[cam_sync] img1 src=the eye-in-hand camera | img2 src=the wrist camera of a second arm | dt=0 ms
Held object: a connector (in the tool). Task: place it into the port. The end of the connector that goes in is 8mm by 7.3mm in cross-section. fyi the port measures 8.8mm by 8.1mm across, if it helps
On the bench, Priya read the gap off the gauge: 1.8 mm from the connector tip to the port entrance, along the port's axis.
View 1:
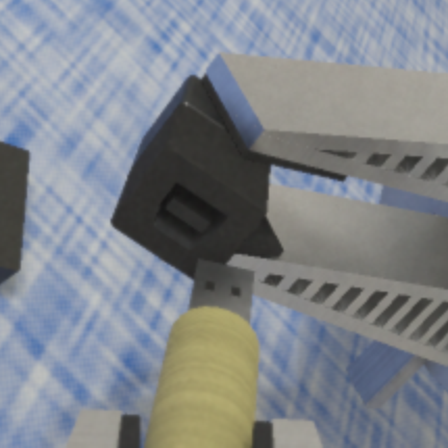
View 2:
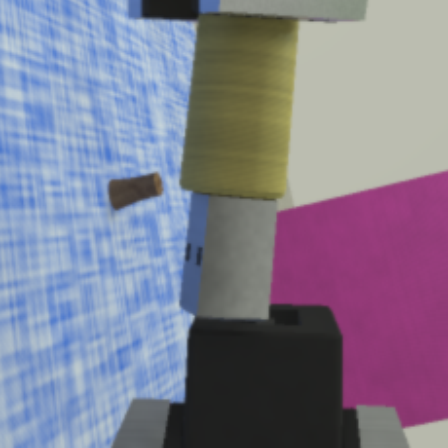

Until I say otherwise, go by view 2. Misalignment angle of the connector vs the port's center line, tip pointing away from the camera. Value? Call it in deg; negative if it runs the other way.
-1
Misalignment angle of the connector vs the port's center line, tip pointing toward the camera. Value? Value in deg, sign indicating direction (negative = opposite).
1
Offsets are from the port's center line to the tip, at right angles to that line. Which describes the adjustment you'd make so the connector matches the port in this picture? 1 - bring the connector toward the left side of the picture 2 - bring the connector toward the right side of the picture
2
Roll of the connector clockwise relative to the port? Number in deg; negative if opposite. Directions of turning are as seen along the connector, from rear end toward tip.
-25
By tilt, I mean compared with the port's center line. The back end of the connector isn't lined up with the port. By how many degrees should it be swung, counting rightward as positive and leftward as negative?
-3°
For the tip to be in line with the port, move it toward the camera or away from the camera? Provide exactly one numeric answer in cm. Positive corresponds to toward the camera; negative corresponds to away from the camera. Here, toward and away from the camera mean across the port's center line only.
-0.93
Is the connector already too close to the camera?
Yes
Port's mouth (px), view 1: (187, 219)
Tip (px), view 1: (222, 286)
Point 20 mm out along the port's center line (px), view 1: (163, 318)
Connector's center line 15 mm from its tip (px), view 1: (211, 360)
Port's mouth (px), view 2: (265, 316)
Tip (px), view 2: (220, 313)
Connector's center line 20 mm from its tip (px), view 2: (239, 119)
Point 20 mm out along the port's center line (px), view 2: (270, 139)
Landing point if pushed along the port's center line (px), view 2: (219, 332)
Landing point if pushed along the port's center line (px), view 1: (223, 277)
